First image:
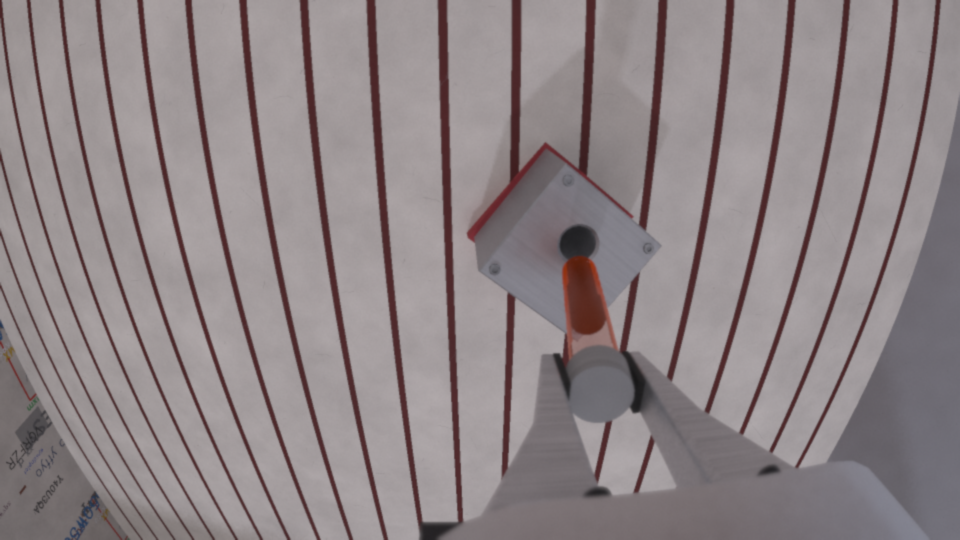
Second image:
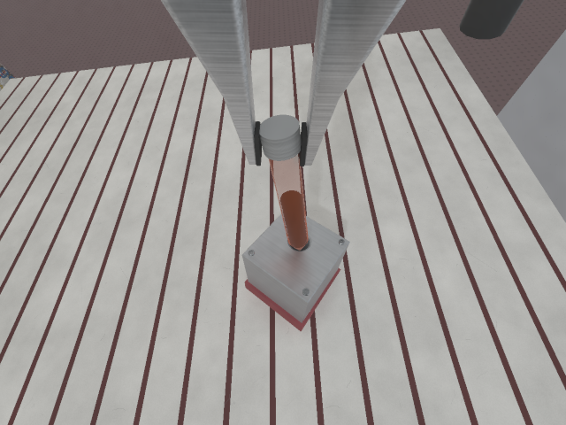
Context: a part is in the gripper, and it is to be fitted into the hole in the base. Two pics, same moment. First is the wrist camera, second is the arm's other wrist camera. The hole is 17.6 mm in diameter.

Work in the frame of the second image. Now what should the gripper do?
Tilt the part's tail end 9° right, pivoting on its leading end. Move the part 0.9 mm left and 7.8 mm to the far side. Then push it straight in.
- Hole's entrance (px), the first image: (578, 245)
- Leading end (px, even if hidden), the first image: (577, 262)
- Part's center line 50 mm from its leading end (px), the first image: (585, 305)
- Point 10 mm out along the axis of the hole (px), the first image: (583, 251)
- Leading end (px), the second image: (299, 248)
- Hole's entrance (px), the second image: (299, 240)
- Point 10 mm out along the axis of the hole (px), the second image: (300, 234)
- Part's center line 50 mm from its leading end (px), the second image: (292, 209)
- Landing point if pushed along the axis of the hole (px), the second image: (299, 249)
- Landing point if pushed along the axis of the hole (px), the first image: (576, 261)
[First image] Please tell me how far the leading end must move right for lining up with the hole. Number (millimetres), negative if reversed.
0.4
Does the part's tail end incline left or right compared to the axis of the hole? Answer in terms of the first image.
Left
